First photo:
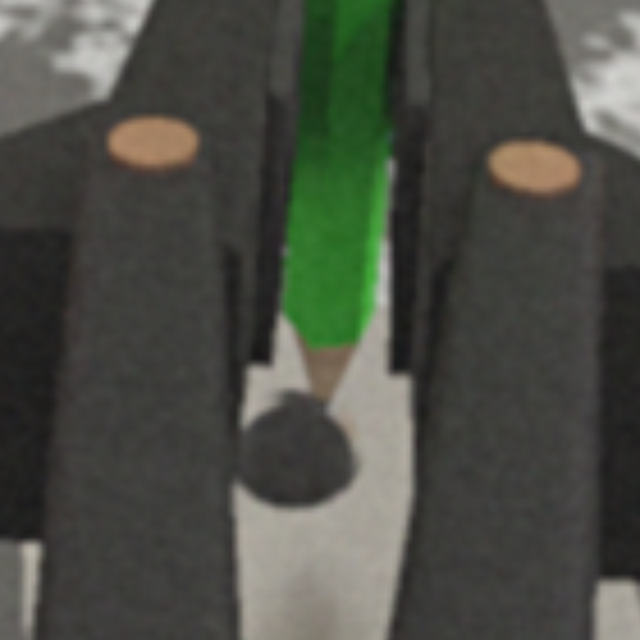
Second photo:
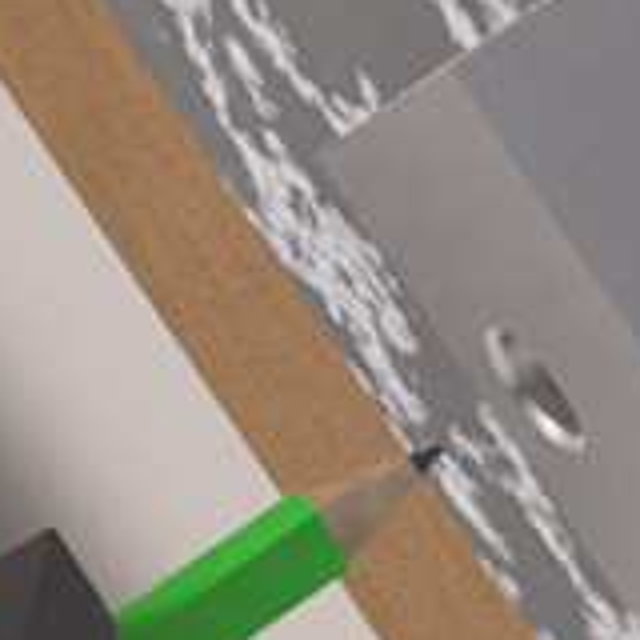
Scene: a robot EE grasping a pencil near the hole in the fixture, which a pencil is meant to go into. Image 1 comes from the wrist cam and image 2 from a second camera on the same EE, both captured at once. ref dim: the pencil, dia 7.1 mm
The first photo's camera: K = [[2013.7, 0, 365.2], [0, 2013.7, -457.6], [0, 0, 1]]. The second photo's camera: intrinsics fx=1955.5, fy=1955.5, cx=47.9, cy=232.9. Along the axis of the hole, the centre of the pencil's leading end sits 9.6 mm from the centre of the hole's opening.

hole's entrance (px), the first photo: [293, 448]
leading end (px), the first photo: [321, 412]
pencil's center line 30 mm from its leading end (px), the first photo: [344, 122]
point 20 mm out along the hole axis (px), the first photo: [302, 273]
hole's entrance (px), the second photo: [533, 389]
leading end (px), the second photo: [441, 447]
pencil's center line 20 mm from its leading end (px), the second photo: [219, 601]
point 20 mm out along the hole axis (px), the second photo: [323, 538]
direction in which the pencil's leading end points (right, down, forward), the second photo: [0.83, -0.54, 0.12]
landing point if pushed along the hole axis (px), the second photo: [543, 374]
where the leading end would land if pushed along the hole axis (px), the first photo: [316, 494]
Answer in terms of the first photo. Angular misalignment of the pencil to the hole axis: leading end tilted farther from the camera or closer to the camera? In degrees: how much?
0°
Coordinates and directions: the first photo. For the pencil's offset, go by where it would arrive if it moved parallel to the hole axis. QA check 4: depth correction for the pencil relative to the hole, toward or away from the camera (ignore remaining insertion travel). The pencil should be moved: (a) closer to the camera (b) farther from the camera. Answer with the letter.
b
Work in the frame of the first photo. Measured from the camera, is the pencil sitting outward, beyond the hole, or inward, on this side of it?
Inward
